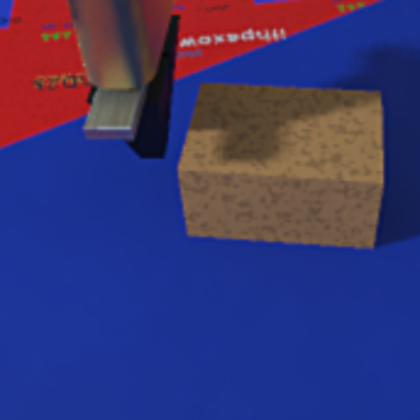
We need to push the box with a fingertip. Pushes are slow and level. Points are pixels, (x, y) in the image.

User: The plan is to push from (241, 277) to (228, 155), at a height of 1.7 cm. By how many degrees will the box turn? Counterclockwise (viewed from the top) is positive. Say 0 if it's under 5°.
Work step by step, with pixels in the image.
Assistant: In the image, it goes mostly up.
The center of mass is at (284, 163). Projected to the push's height, it's at (284, 168).
The push's line passes left of the center of mass.
Pushing up, left of the center of mass, turns it clockwise.
Answer: -47
